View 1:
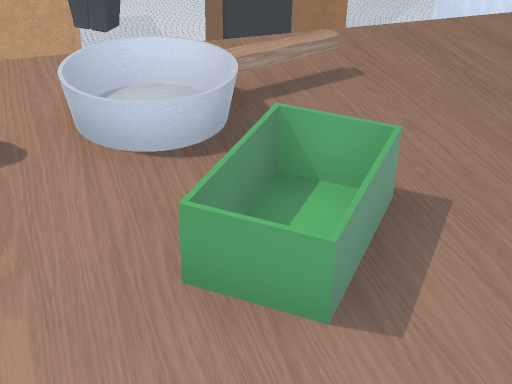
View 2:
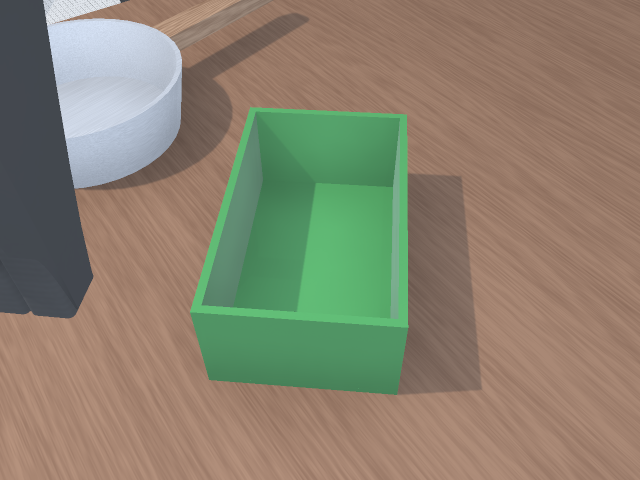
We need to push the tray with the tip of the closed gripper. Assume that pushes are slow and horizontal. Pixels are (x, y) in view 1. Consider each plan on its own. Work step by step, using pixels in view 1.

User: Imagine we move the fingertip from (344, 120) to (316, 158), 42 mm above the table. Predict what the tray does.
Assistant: Center of mass: (298, 208)
The line of the push goes through the center of mass.
That leaves almost no lever to turn it.
Answer: It slides along with almost no turn.

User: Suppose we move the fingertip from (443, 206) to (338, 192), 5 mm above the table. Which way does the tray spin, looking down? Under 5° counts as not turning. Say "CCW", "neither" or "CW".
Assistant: Center of mass: (298, 208)
Looking along the push, its line passes 54 mm right of the center of mass.
Pushing on the right turns it counterclockwise.
Answer: CCW

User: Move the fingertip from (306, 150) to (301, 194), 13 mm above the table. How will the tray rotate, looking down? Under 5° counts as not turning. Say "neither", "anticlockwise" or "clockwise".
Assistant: Center of mass: (298, 208)
The line of the push goes through the center of mass.
That leaves almost no lever to turn it.
Answer: neither

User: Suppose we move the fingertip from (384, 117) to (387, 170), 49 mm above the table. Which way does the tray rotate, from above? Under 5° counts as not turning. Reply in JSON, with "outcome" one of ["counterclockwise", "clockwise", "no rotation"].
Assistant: Center of mass: (298, 208)
Looking along the push, its line passes 53 mm left of the center of mass.
Pushing on the left turns it clockwise.
Answer: {"outcome": "clockwise"}

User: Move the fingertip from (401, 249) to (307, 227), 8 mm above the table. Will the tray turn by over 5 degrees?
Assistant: Center of mass: (298, 208)
Looking along the push, its line passes 1 mm right of the center of mass.
That leaves almost no lever to turn it.
Answer: No.

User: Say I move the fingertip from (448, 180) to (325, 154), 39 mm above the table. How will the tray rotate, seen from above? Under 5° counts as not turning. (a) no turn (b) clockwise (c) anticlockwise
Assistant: Center of mass: (298, 208)
Looking along the push, its line passes 45 mm right of the center of mass.
Pushing on the right turns it counterclockwise.
Answer: c

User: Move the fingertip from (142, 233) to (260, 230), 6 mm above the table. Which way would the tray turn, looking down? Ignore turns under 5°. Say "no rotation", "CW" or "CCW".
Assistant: Center of mass: (298, 208)
Looking along the push, its line passes 1 mm right of the center of mass.
That leaves almost no lever to turn it.
Answer: no rotation

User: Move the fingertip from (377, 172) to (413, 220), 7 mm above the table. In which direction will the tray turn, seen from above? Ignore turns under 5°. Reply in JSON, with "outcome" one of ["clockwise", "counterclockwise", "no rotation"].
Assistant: Center of mass: (298, 208)
Looking along the push, its line passes 77 mm left of the center of mass.
Pushing on the left turns it clockwise.
Answer: {"outcome": "clockwise"}
